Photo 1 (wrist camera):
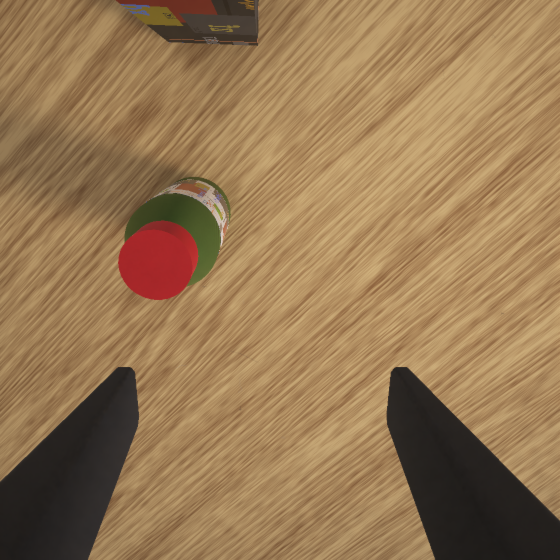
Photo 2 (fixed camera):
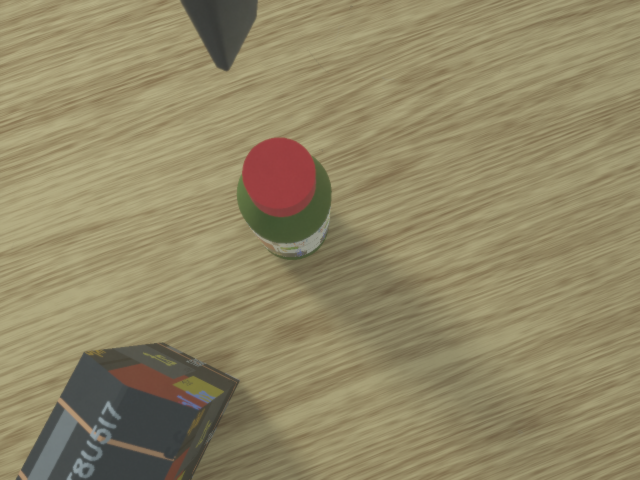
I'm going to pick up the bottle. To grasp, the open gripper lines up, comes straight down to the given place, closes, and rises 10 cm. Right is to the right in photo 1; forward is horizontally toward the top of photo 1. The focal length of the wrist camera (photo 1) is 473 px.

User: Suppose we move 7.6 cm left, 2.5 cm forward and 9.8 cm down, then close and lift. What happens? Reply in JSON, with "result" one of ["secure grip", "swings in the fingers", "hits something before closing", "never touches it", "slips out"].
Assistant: {"result": "hits something before closing"}
